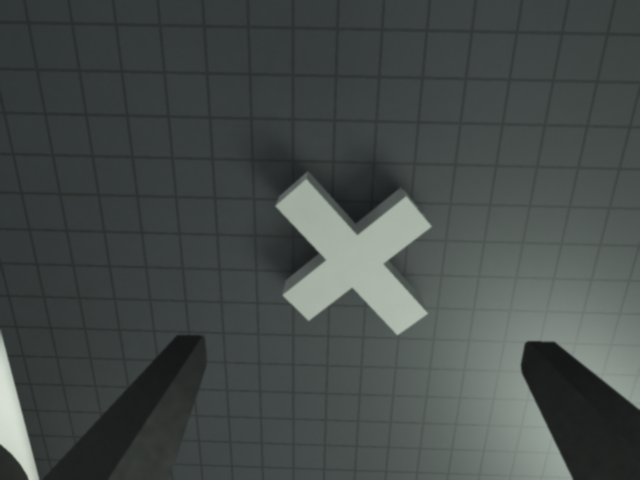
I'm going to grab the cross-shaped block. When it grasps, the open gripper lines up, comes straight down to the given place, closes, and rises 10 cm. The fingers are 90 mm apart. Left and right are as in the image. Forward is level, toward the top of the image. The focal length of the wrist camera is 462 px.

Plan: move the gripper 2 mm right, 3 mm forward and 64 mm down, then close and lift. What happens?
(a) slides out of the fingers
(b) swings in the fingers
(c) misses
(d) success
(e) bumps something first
d

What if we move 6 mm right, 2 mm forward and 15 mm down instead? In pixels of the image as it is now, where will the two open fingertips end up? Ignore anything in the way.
(237, 314) and (525, 319)

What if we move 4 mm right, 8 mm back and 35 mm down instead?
(242, 313) and (492, 317)

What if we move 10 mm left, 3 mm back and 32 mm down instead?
(200, 304) and (455, 308)
